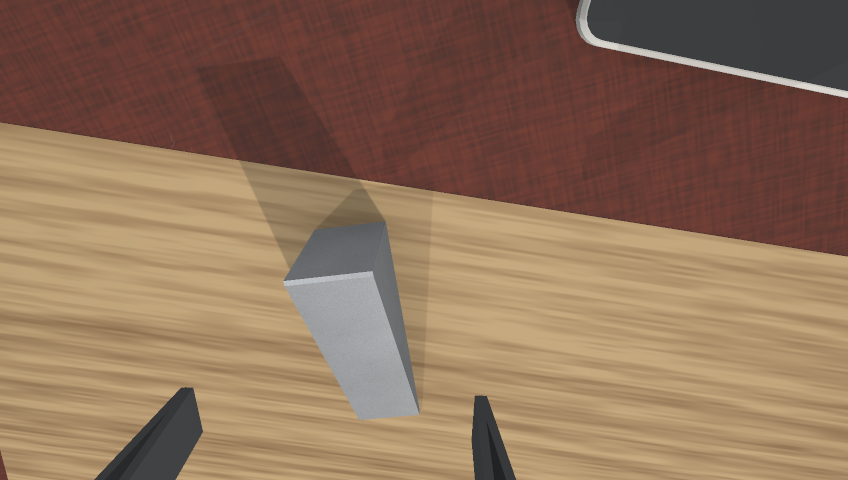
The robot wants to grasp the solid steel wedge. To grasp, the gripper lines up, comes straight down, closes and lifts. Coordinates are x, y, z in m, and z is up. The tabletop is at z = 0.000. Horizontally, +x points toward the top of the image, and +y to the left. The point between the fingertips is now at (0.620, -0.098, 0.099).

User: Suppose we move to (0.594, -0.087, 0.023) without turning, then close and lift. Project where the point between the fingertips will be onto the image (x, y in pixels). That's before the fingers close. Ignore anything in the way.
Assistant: (348, 328)

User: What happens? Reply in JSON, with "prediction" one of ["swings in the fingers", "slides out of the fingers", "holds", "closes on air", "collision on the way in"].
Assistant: {"prediction": "holds"}
